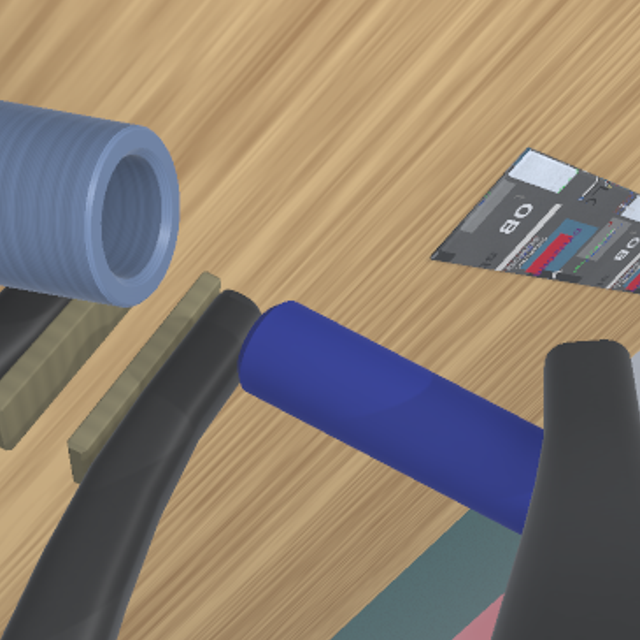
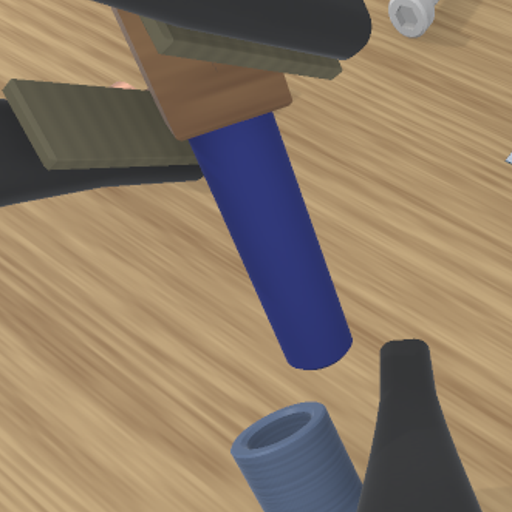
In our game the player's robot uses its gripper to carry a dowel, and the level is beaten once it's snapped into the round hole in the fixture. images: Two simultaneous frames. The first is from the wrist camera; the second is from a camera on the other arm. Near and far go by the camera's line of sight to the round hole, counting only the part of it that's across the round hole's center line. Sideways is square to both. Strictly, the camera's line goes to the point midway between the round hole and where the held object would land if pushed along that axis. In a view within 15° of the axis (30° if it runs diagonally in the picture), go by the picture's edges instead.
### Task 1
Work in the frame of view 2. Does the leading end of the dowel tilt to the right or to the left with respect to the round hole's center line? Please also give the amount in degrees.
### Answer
left, 2°

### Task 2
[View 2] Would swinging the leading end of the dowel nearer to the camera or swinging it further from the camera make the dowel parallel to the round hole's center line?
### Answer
nearer

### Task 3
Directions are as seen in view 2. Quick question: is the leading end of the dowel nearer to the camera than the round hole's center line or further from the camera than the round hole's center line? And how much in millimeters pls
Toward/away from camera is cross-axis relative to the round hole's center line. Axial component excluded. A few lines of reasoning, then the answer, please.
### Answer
View 2: leading end at (321, 352), round hole at (277, 426)
View 1: leading end at (264, 342), round hole at (139, 218)
Let g be the gap along the axis, d the offset away from view 2's camera, and s the offset to the right in view 2
s ≈ 12.4 mm
In view 2 it looks 8.0 mm out along the axis: 0.94 g + 0.33 d - 0.02 s = 8.0
In view 1 it looks 11.2 mm across the axis (down is positive): -0.91 d + 0.41 s = 11.2
Solving: g = 11.1 mm, d = -6.7 mm
=> nearer, 6.7 mm
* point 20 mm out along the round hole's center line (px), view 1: (329, 253)
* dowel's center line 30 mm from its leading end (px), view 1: (497, 463)
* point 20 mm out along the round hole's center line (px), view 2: (227, 329)
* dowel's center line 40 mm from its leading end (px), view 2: (225, 112)
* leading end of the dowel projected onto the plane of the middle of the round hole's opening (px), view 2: (346, 407)
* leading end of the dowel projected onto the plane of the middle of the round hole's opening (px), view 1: (166, 325)

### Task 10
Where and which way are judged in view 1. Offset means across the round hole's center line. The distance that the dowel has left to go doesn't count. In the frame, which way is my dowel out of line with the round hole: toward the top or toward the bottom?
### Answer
bottom

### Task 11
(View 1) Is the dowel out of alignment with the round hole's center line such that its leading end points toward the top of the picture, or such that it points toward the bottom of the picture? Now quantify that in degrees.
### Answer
up, 17°

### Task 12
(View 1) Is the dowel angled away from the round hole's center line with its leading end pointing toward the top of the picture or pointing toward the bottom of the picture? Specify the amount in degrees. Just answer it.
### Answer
up, 17°
